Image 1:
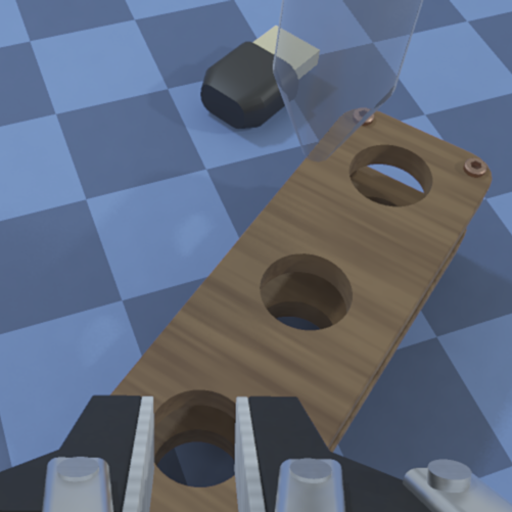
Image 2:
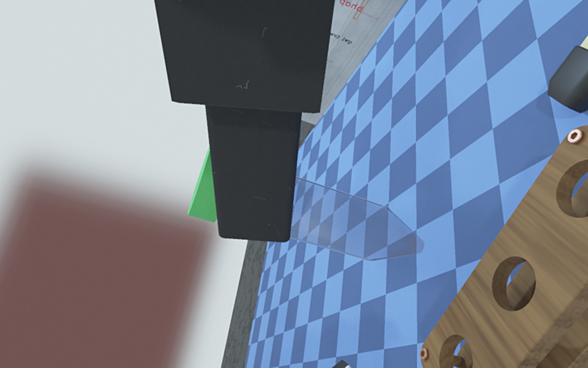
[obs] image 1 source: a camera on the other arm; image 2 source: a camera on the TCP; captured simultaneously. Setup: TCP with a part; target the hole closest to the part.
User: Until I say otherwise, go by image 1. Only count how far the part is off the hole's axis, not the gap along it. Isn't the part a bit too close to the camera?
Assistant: No
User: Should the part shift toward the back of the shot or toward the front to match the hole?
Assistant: Toward the front
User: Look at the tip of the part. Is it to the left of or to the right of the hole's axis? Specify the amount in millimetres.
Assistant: left, 4.2 mm
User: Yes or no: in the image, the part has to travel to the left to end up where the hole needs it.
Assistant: No
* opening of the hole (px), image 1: (306, 290)
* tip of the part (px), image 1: (316, 151)
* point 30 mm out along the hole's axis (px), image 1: (327, 203)
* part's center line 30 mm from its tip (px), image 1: (349, 8)
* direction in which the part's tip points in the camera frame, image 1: [-0.03, 0.55, 0.84]
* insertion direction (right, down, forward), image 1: [-0.02, 0.54, 0.84]
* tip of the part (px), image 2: (419, 246)
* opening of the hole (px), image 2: (512, 283)
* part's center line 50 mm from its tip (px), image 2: (295, 207)
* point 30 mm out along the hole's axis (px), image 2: (446, 264)
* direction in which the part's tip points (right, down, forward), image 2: [0.92, 0.30, 0.25]
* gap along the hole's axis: 40.1 mm
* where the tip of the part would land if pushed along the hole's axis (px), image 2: (507, 272)
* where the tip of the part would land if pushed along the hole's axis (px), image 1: (290, 276)
